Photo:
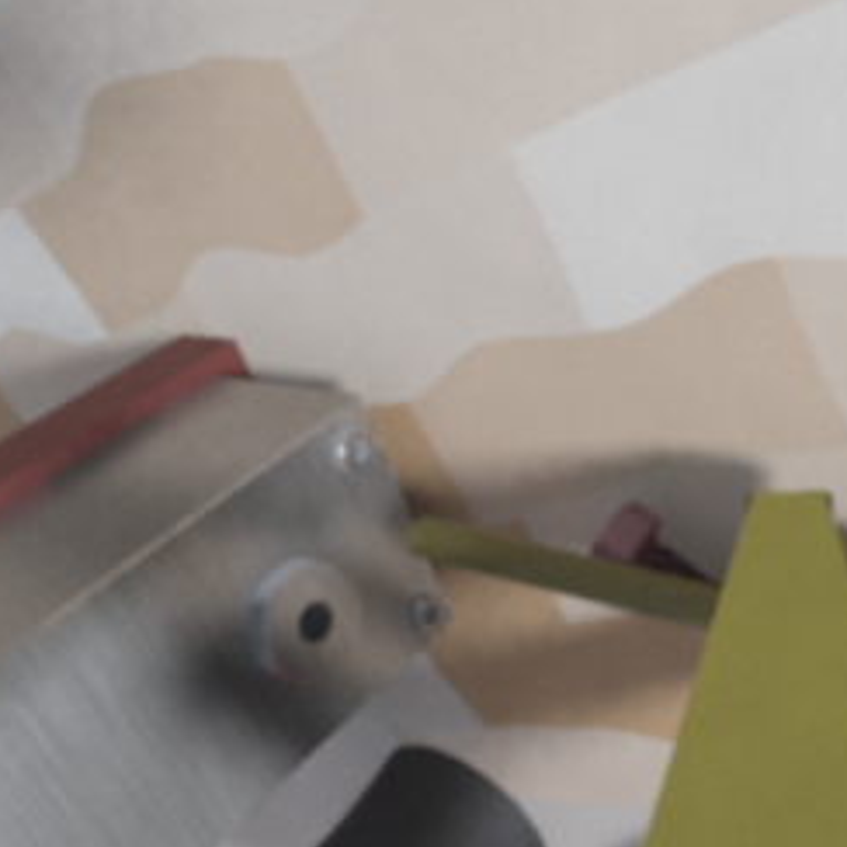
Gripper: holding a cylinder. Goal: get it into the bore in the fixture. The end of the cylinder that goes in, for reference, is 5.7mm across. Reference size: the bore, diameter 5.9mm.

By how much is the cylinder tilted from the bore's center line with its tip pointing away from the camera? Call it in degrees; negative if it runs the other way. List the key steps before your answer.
If it were straight, the cylinder would be seen about 46° from end-on
It's seen about 49° from end-on
Its back end leans 49 - 46 = 3° farther from the camera, so its tip points closer to the camera
=> -3
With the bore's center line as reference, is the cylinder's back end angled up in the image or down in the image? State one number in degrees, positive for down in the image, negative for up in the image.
2
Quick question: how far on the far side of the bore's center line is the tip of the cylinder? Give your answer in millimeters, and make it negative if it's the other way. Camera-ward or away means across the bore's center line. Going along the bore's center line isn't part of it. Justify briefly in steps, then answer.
Tip at [422, 537], bore at [316, 622]
Gap along the axis ≈ 7.2 mm
Pushed straight in, it lands at [384, 530]
Its miss has a component of 44.6 px farther from the camera
Scale that way ≈ 5.61 px/mm
Offset = 44.6 / 5.61 = 8.0 mm
=> 8.0
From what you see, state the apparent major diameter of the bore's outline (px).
45 px
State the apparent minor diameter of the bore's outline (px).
34 px
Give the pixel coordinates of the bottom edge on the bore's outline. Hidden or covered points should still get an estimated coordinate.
[310, 643]
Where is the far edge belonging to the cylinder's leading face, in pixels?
[436, 541]
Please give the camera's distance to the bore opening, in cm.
17.8 cm
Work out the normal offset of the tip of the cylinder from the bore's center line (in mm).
16.3 mm
